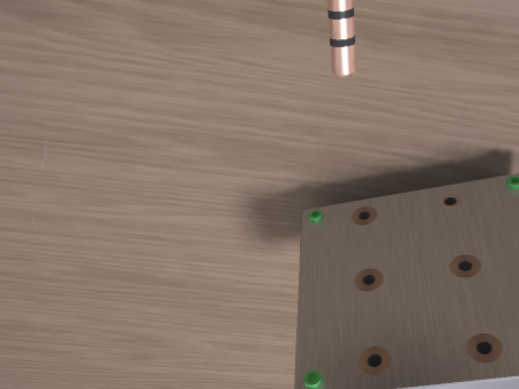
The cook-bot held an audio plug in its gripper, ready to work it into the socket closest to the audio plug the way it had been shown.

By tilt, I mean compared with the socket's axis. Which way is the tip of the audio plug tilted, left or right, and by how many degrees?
Left, 9 degrees
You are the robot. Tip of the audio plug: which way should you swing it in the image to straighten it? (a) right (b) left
a
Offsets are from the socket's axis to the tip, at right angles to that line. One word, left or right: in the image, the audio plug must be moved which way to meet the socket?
left
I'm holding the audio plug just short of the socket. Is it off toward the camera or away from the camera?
It's off toward the camera.
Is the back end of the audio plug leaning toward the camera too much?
No
